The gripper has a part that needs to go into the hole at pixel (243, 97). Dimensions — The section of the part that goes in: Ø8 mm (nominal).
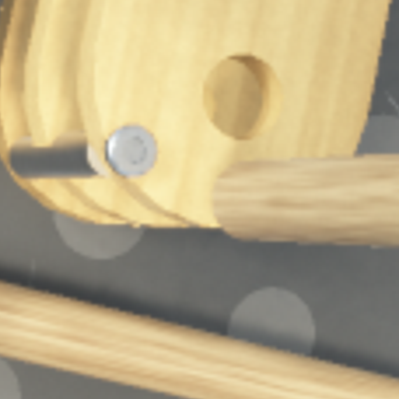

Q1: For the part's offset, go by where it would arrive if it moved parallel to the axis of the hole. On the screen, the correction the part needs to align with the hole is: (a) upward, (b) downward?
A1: (a) upward
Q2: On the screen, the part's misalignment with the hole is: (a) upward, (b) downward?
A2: (b) downward
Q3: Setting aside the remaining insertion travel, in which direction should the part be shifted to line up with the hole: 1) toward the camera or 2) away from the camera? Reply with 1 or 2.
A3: 2
